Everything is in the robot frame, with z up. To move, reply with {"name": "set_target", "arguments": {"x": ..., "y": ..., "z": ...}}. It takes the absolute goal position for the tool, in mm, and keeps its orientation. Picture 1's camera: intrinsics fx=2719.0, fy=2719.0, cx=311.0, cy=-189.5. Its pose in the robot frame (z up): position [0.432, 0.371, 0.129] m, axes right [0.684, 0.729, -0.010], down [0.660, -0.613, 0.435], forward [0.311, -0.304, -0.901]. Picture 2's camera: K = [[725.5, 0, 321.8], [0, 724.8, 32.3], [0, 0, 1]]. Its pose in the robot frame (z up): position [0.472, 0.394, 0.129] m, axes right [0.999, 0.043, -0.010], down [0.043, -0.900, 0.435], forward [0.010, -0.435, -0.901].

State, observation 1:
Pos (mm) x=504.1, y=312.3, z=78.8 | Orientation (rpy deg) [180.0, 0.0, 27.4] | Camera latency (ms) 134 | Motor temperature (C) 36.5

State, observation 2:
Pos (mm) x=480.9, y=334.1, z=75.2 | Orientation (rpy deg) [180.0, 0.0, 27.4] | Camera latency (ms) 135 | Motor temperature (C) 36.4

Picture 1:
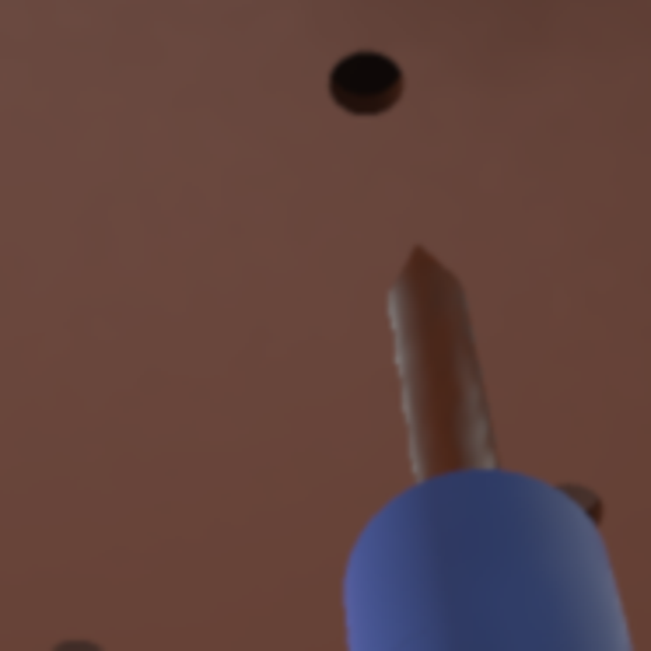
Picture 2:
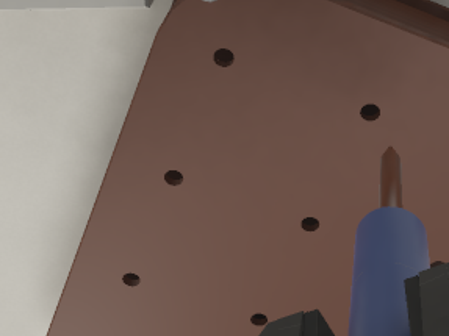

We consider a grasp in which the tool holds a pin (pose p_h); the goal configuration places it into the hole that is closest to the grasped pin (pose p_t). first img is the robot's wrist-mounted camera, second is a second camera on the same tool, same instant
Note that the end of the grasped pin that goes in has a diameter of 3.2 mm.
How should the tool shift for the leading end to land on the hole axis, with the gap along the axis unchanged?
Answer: {"name": "set_target", "arguments": {"x": 478.2, "y": 333.6, "z": 75.2}}
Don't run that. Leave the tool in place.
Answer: {"name": "set_target", "arguments": {"x": 480.9, "y": 334.1, "z": 75.2}}
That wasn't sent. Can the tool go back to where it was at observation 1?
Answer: {"name": "set_target", "arguments": {"x": 504.1, "y": 312.3, "z": 78.8}}
